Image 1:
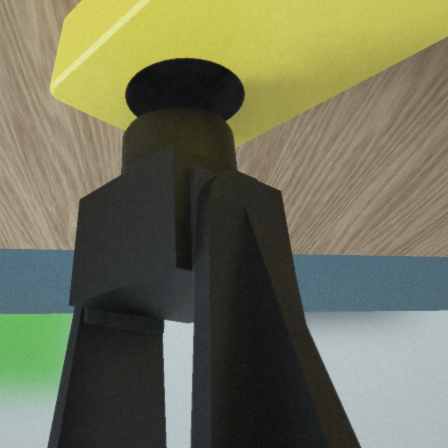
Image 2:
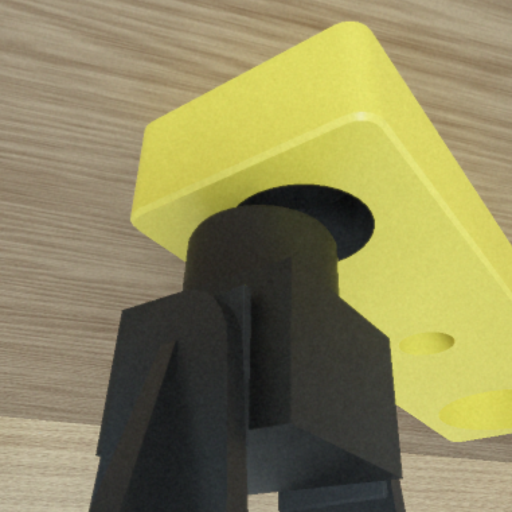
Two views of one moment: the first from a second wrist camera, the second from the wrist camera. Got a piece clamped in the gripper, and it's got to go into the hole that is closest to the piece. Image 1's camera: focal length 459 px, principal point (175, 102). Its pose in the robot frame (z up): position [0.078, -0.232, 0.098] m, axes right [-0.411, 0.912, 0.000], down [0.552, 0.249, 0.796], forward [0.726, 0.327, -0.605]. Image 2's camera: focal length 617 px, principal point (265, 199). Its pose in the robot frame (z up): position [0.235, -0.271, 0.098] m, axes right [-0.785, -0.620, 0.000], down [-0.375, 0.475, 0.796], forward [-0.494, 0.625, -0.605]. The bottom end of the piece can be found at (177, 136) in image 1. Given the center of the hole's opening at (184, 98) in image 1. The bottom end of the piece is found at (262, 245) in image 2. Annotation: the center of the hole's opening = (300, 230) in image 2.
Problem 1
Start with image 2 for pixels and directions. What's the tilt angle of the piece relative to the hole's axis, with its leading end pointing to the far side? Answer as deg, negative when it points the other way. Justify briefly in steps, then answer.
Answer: If it were straight, the piece would be seen about 57° from end-on
It's seen about 58° from end-on
Its rear end leans 58 - 57 = 1° to the far side, so its leading end points to the near side
Final answer: -1
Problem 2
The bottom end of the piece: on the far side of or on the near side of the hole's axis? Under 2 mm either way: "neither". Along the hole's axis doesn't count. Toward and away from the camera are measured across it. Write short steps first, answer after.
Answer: Image 2: leading end at (262, 245), hole at (300, 230)
Image 1: leading end at (177, 136), hole at (184, 98)
Let g be the gap along the axis, d the offset away from image 2's camera, and s the offset to the right in image 2
s ≈ -7.7 mm
In image 2 it looks 2.8 mm out along the axis: 0.83 g + 0.56 d + 0.02 s = 2.8
In image 1 it looks -2.0 mm across the axis (right is positive): 0.97 d - 0.25 s = -2.0
Solving: g = 6.3 mm, d = -4.0 mm
Final answer: near side
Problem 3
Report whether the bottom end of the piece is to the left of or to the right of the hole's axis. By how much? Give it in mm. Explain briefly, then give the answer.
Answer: Leading end at (262, 245), hole at (300, 230)
Gap along the axis ≈ 6.3 mm
Pushed straight in, it lands at (262, 219)
Its miss has a component of 37.3 px left
Scale that way ≈ 4.84 px/mm
Offset = 37.3 / 4.84 = 7.7 mm
Final answer: left, 7.7 mm
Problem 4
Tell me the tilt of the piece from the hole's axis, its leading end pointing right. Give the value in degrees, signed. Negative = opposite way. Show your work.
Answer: Leading end at (262, 245)
30 mm back along its center line: (256, 397)
If it were straight, that would be at (262, 395)
The difference has a component of 5.4 px left
At about 5.91 px/mm, that's 5.4 / 5.91 = 0.9 mm
Its rear end leans asin(0.9 / 30) = 2° that way, so its leading end points right
Final answer: 2
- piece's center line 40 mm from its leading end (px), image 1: (183, 295)
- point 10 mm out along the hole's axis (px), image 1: (185, 130)
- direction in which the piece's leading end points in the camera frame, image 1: [-0.03, -0.81, 0.59]
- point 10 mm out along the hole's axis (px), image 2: (301, 271)
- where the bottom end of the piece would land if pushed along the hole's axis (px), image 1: (177, 117)
